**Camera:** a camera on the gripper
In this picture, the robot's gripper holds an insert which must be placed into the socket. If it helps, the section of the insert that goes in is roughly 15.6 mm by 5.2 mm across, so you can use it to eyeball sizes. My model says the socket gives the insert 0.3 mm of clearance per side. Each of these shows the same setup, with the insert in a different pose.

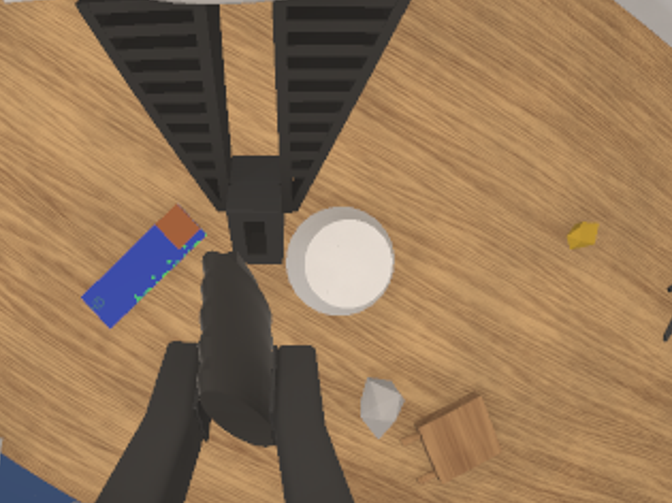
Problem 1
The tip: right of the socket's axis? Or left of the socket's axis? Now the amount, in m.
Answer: left, 0.004 m

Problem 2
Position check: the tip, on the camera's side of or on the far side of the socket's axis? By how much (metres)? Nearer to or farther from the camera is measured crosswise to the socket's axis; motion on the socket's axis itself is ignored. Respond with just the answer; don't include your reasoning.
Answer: camera's side, 0.002 m
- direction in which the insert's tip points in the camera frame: [-0.09, -0.61, 0.79]
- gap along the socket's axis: 0.012 m

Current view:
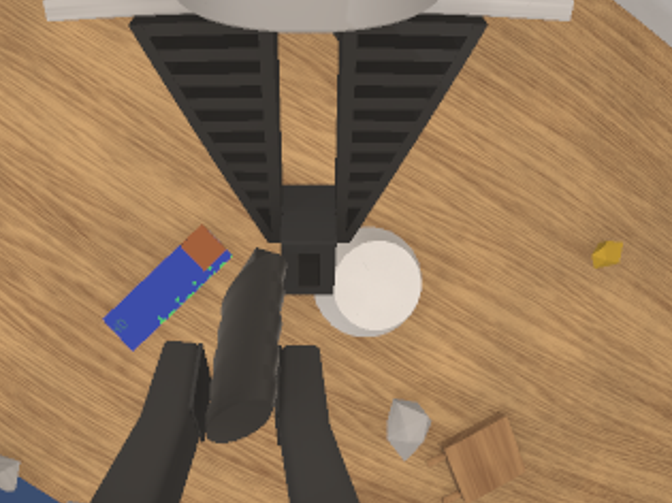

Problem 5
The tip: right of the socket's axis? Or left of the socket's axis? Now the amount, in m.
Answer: left, 0.015 m

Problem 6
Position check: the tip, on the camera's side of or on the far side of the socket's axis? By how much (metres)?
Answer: camera's side, 0.005 m
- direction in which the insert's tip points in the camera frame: [0.03, -0.66, 0.75]
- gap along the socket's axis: 0.002 m

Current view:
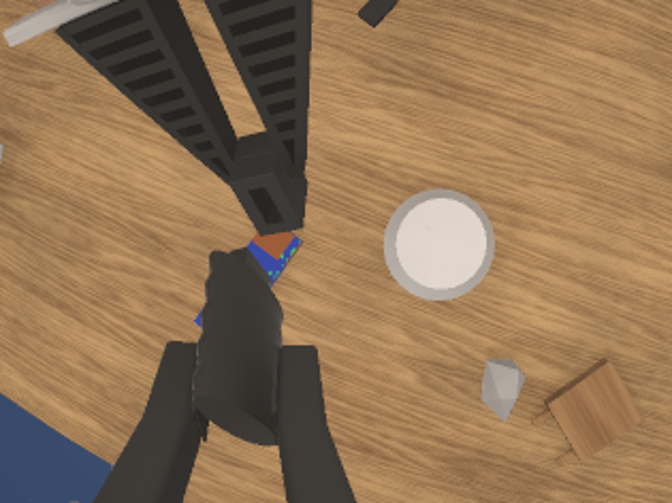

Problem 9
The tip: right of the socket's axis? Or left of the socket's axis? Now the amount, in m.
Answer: left, 0.002 m

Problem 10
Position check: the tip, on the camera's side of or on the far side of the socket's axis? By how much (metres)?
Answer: camera's side, 0.003 m
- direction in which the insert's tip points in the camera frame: [0.00, -0.66, 0.75]
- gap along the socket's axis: 0.026 m

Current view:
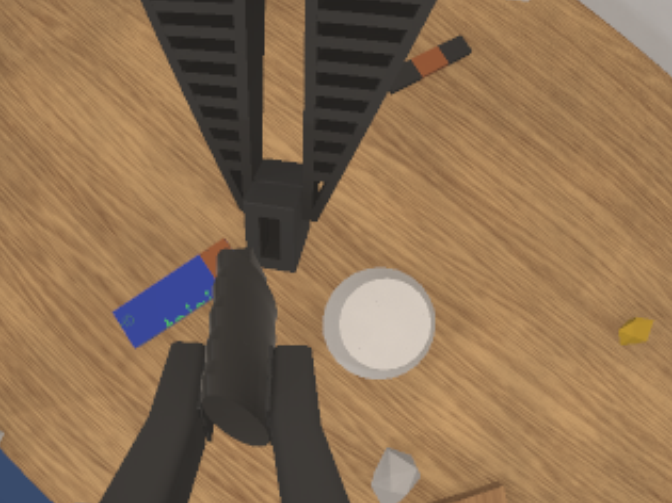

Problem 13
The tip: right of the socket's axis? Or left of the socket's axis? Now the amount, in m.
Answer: left, 0.003 m
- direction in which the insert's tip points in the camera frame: [0.00, -0.66, 0.75]
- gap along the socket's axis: 0.012 m

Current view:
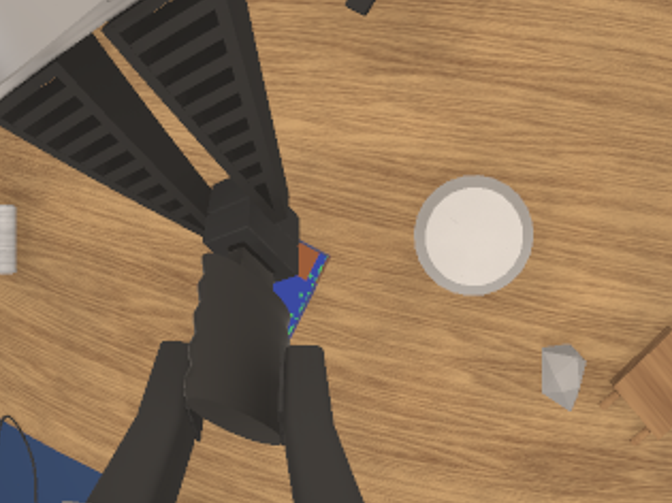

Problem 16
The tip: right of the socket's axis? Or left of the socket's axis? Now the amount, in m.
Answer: 0.000 m

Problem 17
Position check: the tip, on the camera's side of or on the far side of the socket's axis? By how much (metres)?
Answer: 0.000 m
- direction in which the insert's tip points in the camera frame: [0.00, -0.66, 0.75]
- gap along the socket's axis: 0.001 m

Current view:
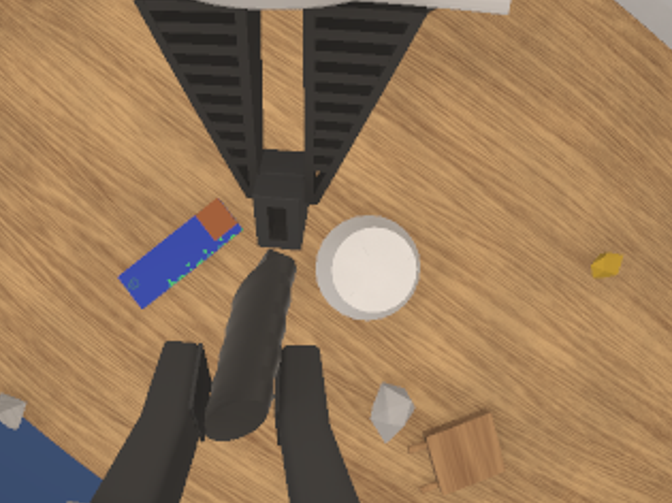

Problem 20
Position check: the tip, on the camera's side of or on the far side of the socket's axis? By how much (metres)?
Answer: camera's side, 0.014 m
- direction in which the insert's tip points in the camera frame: [0.12, -0.65, 0.75]
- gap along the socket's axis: 0.027 m

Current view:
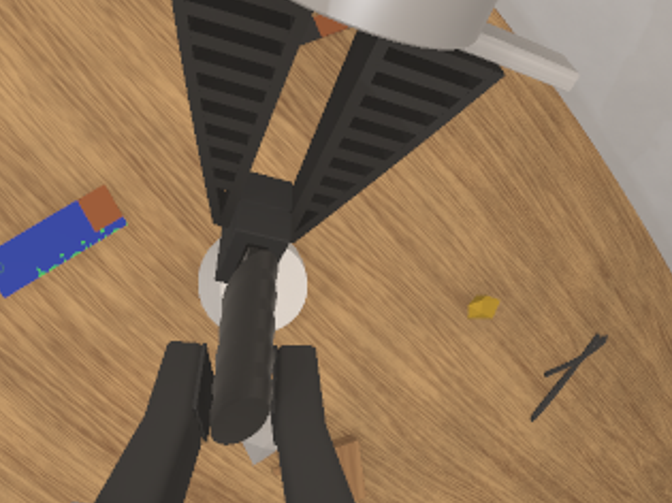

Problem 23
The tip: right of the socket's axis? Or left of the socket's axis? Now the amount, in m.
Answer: 0.000 m

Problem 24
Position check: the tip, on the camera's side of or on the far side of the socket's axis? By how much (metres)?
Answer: 0.000 m
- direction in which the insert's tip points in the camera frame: [0.00, -0.66, 0.75]
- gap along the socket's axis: 0.001 m
